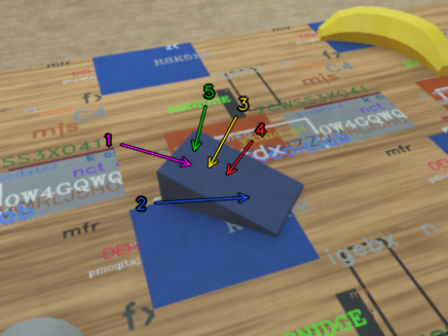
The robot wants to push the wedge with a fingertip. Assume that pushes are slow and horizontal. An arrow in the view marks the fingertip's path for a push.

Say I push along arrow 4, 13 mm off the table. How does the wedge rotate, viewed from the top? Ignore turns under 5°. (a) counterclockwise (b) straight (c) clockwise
c
